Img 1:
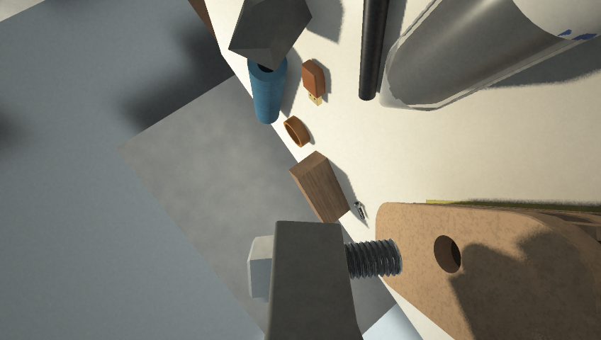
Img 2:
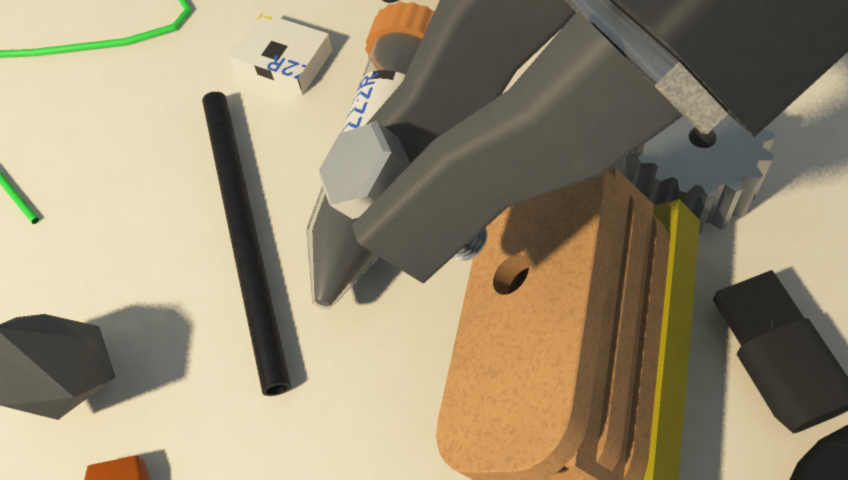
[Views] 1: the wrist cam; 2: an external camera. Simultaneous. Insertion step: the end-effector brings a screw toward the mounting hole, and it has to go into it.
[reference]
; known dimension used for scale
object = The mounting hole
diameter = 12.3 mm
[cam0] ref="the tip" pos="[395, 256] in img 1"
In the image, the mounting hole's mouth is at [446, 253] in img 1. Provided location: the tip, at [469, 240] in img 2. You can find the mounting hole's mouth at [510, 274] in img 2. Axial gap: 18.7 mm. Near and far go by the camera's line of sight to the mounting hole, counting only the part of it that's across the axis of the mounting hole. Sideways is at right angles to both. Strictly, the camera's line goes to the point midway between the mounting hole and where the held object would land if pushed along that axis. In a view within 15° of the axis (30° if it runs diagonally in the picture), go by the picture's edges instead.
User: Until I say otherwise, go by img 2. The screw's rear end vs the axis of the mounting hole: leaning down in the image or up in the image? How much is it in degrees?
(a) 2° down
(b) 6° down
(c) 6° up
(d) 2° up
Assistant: a

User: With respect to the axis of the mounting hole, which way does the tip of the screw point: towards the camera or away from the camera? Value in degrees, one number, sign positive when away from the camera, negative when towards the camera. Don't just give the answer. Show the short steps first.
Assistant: If it were straight, the screw would be seen about 53° from end-on
It's seen about 42° from end-on
Its rear end leans 53 - 42 = 11° towards the camera, so its tip points away from the camera
Answer: 11

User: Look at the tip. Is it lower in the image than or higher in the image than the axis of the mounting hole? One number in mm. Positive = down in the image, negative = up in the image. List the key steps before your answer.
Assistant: Tip at [469, 240], mounting hole at [510, 274]
Gap along the axis ≈ 18.7 mm
Pushed straight in, it lands at [512, 273]
Its miss has a component of 1.9 px up in the image
Scale that way ≈ 3.67 px/mm
Offset = 1.9 / 3.67 = 0.5 mm
Answer: -0.5

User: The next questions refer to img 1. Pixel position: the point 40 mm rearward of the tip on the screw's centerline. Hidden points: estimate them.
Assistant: [277, 267]

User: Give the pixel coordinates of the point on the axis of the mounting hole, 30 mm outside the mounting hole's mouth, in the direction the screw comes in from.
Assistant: [363, 253]

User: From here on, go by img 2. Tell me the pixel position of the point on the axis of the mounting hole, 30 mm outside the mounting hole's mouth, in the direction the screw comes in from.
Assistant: [438, 220]

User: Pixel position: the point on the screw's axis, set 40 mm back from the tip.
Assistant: [372, 175]

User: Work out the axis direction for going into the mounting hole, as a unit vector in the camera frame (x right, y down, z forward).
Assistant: [0.66, 0.48, 0.57]

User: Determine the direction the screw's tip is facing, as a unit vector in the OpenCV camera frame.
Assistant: [0.59, 0.37, 0.72]

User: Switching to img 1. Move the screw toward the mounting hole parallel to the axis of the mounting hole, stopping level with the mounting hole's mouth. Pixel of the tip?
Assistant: [446, 256]

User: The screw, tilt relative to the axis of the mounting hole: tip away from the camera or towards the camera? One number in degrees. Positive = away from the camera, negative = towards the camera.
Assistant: -10
